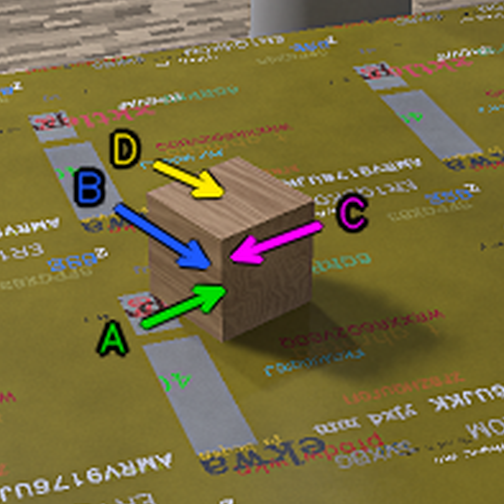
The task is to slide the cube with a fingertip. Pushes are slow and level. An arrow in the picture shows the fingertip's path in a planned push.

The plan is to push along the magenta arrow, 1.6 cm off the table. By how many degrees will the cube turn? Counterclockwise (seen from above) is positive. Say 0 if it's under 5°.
0
